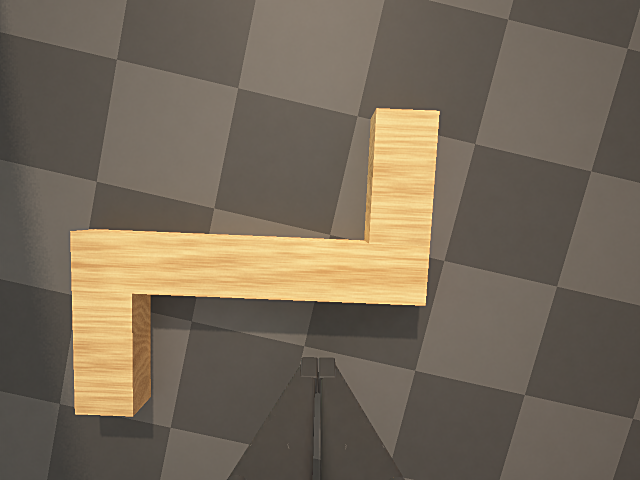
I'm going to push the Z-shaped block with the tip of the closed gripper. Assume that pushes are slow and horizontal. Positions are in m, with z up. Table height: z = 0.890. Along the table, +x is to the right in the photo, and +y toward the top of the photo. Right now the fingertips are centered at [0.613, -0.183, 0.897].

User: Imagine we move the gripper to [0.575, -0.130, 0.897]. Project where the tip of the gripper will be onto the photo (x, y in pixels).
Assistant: [229, 246]

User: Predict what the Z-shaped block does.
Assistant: It slides along with almost no turn.
